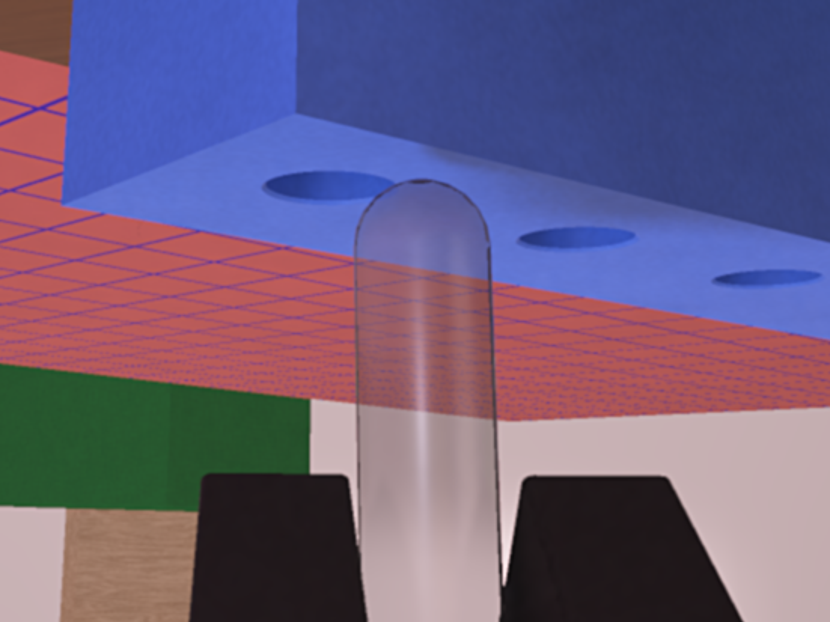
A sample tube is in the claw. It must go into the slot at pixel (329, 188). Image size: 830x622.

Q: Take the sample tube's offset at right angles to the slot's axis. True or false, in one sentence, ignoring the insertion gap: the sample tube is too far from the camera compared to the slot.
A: False, it is not too far from the camera.
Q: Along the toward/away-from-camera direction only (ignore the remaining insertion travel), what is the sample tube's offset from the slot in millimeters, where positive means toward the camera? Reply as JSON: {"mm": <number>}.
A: {"mm": 15}
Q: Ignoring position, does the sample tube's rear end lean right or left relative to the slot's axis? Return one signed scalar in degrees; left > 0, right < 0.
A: -1
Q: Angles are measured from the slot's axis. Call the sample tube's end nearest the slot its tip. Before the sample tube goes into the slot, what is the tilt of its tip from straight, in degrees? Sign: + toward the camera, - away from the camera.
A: +4°
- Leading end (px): (419, 181)
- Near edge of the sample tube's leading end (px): (420, 178)
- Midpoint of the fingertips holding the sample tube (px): (425, 567)
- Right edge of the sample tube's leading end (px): (433, 180)
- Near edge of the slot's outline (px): (327, 171)
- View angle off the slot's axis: 75°
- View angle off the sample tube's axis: 79°
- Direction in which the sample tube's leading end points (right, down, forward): [0.01, -0.98, 0.19]
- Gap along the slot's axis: 3 mm
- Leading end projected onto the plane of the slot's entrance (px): (419, 135)
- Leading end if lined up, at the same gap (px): (329, 228)
